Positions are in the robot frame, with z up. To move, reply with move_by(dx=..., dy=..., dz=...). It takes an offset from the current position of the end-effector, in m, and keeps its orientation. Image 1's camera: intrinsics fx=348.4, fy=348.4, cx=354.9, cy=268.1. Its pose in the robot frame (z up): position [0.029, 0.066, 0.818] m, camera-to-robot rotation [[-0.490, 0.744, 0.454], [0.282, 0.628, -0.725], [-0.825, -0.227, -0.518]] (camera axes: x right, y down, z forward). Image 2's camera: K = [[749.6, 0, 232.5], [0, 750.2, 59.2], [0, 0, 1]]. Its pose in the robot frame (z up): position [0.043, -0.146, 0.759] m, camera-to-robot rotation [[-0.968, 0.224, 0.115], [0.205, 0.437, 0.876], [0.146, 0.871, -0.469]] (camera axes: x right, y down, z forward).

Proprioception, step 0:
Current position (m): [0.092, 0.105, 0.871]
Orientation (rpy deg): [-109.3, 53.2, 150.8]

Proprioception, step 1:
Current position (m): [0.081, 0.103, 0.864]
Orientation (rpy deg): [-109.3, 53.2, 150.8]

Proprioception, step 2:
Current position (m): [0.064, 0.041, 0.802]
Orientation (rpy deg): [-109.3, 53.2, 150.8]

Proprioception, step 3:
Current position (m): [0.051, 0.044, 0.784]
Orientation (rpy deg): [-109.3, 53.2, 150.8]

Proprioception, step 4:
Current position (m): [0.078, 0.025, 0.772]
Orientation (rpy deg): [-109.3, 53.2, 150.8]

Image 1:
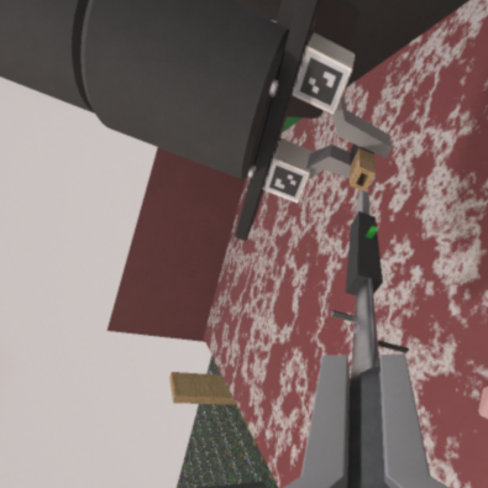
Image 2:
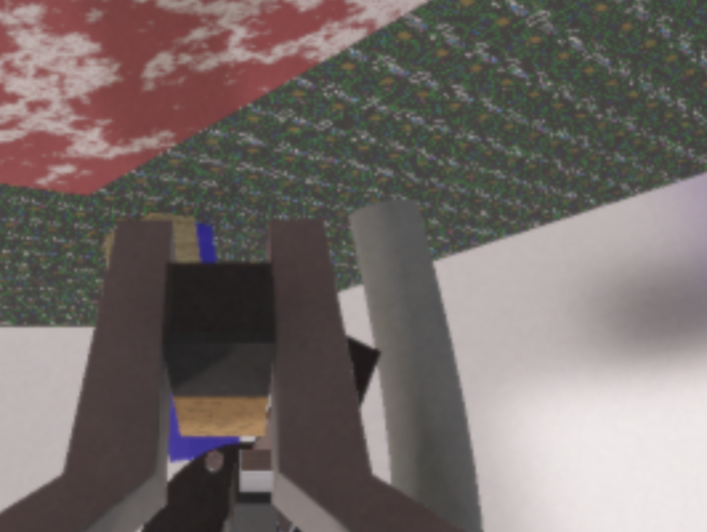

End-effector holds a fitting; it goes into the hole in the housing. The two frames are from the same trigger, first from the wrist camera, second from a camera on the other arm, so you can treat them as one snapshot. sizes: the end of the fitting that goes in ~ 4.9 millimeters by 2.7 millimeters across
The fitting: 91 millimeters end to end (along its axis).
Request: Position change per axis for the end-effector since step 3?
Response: [0.027, -0.019, -0.012]
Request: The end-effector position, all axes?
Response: [0.078, 0.025, 0.772]
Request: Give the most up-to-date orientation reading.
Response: [-109.3, 53.2, 150.8]
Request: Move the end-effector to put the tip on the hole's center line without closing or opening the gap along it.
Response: move_by(dx=0.004, dy=0.000, dz=-0.003)
